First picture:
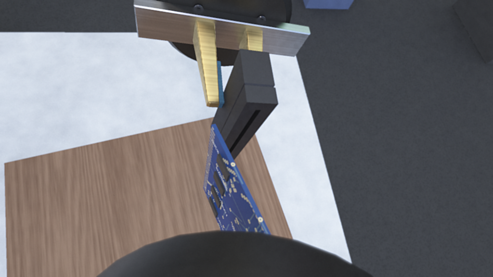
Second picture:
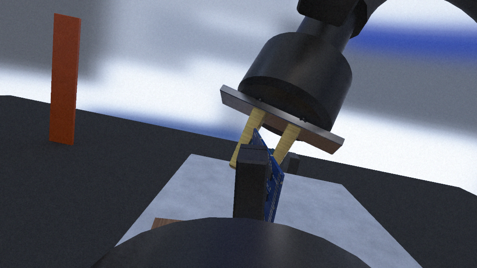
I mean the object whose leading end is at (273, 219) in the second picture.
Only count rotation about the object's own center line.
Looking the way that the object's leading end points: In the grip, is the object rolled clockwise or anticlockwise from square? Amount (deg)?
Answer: 13.8 deg clockwise
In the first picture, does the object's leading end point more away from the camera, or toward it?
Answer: Away
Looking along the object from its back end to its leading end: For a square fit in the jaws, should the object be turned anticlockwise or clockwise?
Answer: Anticlockwise
